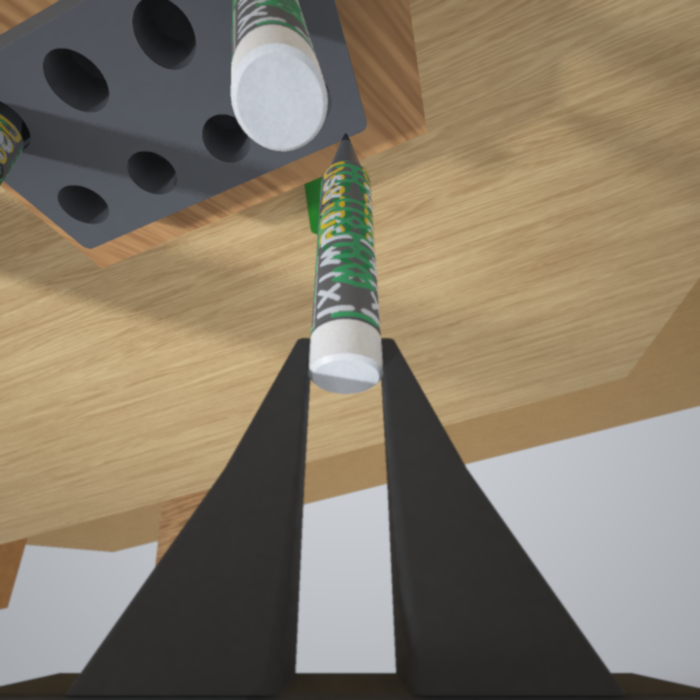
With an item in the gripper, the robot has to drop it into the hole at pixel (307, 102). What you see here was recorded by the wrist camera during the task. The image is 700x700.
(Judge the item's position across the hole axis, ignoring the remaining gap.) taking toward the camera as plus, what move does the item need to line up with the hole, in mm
+15 mm

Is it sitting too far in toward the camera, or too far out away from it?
Too far out away from it

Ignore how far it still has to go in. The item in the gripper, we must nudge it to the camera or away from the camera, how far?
To the camera, 15 mm.

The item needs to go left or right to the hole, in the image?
Left

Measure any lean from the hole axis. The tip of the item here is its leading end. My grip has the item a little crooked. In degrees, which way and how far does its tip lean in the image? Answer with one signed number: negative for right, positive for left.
-9°

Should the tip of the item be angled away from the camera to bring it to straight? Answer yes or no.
no

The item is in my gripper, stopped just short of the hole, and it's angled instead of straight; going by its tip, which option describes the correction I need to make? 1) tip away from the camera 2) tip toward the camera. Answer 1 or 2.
2
